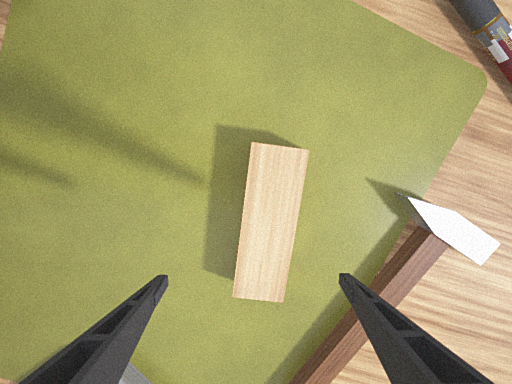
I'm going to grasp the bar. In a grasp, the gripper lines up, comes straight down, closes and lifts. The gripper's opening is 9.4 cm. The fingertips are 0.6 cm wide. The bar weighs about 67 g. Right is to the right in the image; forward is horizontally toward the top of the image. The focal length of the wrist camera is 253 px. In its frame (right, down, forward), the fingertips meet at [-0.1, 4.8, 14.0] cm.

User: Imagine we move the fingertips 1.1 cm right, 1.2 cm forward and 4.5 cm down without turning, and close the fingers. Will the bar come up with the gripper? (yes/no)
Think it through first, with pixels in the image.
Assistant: Open fingertips: [202, 229] and [333, 228]
Their height above the table: 2.9 cm
Way in: clear.
Between the pads: nothing. They close 0.6 cm short of it.
Answer: no
